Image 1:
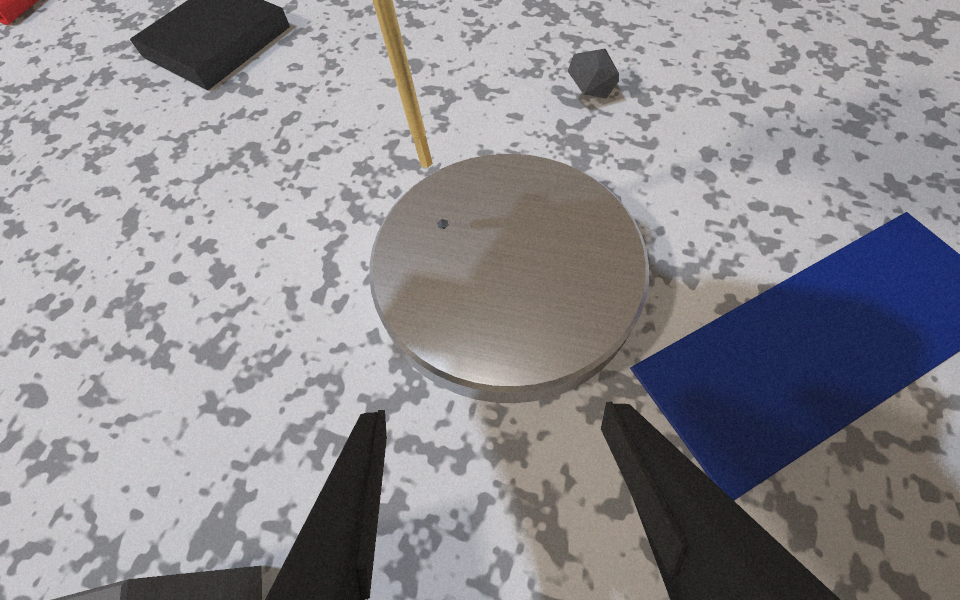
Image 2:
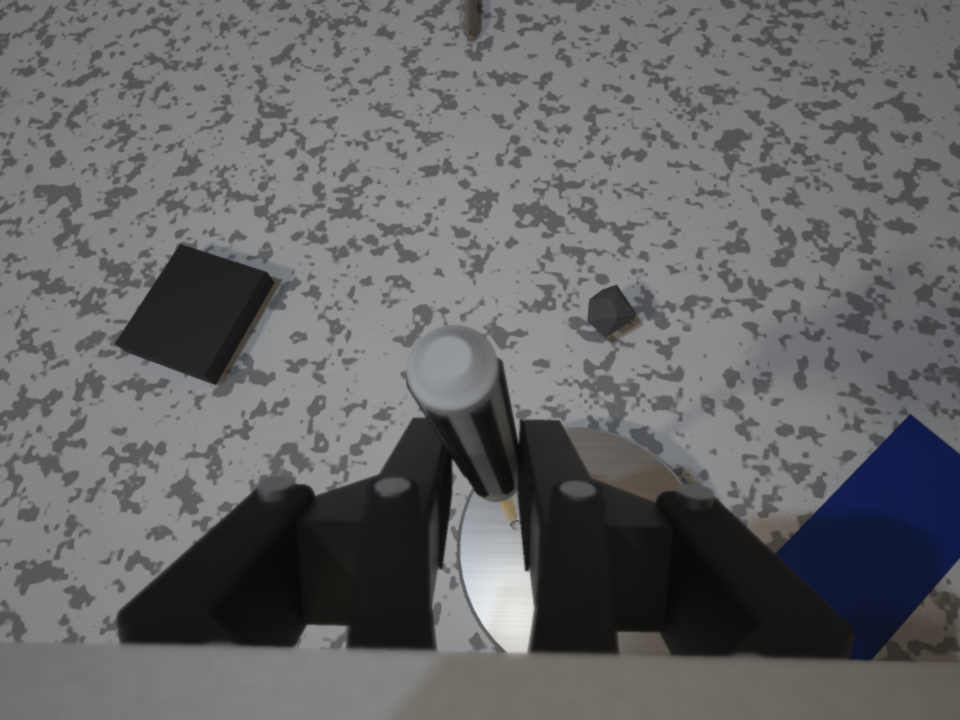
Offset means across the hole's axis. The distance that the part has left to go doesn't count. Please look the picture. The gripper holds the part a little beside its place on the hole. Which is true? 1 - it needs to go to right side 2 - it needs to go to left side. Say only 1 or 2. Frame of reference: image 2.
1

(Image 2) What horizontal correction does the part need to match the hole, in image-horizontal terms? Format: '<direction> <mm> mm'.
right 1.1 mm

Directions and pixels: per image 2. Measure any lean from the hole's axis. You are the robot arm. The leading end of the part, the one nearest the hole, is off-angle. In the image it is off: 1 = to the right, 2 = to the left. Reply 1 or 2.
1

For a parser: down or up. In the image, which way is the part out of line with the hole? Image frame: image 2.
down
